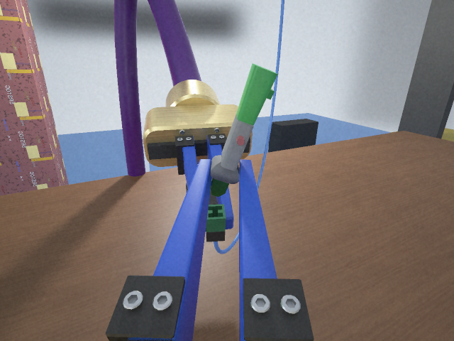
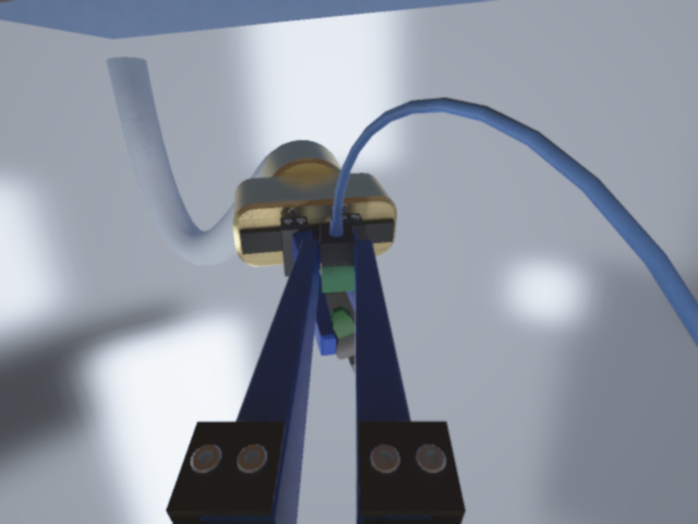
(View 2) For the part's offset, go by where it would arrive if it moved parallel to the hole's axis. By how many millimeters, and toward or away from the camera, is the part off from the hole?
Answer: 4.8 mm away from the camera.

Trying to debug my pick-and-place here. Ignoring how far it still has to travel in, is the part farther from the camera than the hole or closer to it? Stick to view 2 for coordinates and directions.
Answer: Farther

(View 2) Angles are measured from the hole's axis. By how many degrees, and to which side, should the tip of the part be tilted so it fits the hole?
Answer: 19.4° to the right

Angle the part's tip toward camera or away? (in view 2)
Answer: toward

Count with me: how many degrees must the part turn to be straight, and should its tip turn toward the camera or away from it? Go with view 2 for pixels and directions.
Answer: 11.2 degrees, toward the camera.
